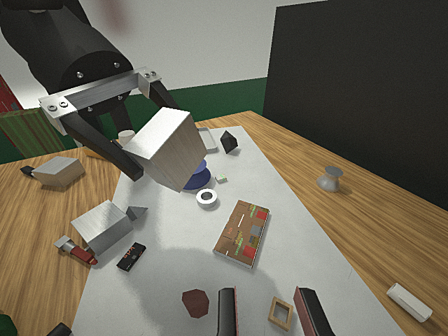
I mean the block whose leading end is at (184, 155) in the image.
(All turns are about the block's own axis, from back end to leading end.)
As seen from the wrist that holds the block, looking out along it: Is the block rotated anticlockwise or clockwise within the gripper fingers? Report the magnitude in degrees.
15° clockwise

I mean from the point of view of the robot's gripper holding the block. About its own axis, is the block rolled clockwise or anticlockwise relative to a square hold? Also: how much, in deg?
15° clockwise
